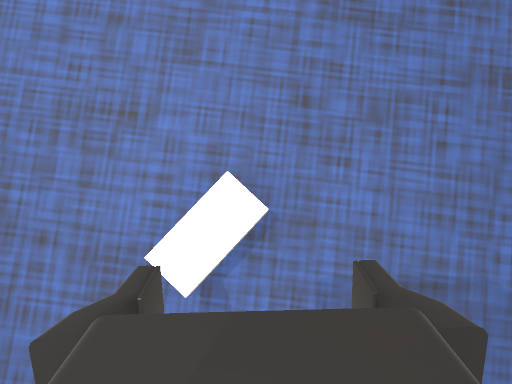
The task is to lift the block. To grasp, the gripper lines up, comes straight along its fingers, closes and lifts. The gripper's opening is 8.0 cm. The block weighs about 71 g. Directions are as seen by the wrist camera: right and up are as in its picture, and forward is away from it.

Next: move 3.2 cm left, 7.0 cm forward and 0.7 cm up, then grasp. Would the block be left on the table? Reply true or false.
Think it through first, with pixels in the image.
Open fingertips: (138, 246) and (270, 243)
Their height above the table: 2.0 cm
Way in: clear.
The fingers overlap it by 2.0 cm from their tips.
Width at the pads: 5.9 cm
Once gripped, the pads press on it about 5° from head-on.
Weight: about 71 g
Center of mass: (210, 233)
The pads can hold that.
Answer: false

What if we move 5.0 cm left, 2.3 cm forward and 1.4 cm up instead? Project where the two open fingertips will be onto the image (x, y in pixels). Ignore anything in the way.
(72, 246) and (237, 242)

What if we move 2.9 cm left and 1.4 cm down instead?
(93, 321) and (283, 316)

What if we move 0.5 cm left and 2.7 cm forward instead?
(165, 274) and (327, 270)
